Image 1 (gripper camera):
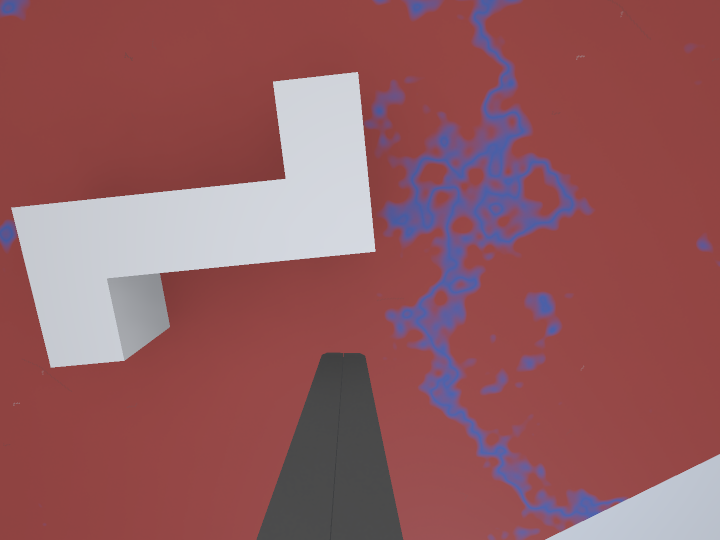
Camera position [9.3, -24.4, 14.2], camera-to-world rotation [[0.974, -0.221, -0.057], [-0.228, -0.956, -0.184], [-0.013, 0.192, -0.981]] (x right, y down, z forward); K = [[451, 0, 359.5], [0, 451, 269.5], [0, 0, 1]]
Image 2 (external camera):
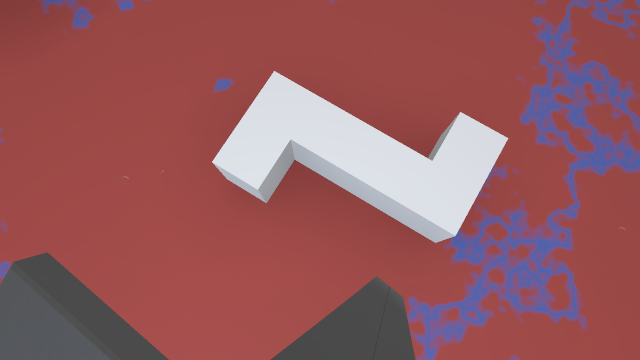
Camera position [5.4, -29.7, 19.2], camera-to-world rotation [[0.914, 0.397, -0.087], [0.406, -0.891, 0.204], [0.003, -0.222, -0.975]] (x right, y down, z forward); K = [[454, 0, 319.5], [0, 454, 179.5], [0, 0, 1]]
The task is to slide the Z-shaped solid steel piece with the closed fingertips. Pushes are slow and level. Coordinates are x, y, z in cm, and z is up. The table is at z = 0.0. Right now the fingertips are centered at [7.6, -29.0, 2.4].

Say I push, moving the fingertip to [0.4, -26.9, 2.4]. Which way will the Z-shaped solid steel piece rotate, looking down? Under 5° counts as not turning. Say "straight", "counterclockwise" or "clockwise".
clockwise

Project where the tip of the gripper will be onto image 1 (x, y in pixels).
[71, 346]

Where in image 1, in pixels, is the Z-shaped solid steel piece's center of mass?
[213, 224]
